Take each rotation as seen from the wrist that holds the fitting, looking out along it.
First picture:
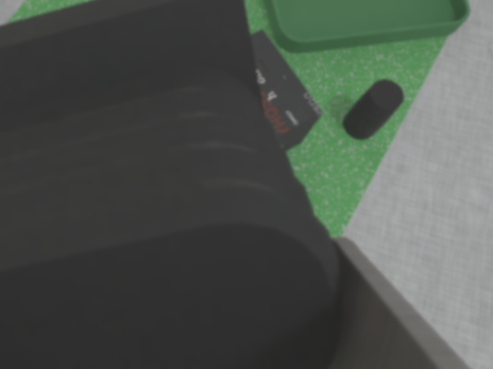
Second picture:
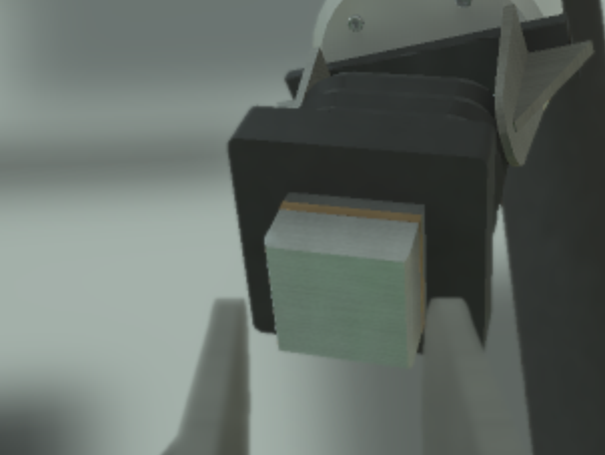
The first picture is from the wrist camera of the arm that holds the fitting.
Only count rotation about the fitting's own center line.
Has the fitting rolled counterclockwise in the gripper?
yes

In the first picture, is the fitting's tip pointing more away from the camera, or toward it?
away

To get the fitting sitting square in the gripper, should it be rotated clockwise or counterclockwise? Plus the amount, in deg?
16 degrees clockwise

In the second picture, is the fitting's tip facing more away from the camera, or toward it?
toward
